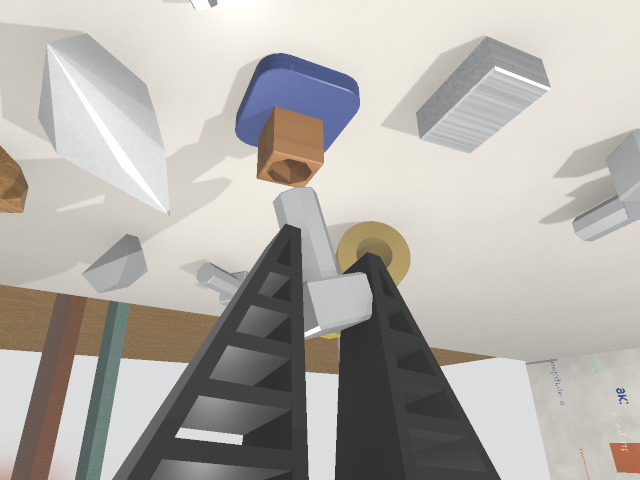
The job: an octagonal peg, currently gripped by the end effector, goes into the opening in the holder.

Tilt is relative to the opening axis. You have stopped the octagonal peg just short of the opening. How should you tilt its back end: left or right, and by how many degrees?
Left, 15°
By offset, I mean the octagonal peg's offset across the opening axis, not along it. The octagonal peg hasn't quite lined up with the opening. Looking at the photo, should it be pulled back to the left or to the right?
It should be pulled back to the left.
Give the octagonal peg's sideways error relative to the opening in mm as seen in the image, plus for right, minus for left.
+1.6 mm
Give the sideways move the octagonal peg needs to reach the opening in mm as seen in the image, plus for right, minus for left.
-1.6 mm
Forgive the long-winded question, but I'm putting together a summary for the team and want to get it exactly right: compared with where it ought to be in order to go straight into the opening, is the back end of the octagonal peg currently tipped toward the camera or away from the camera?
Away
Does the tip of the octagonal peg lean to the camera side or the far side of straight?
It leans to the camera side, by 6°.
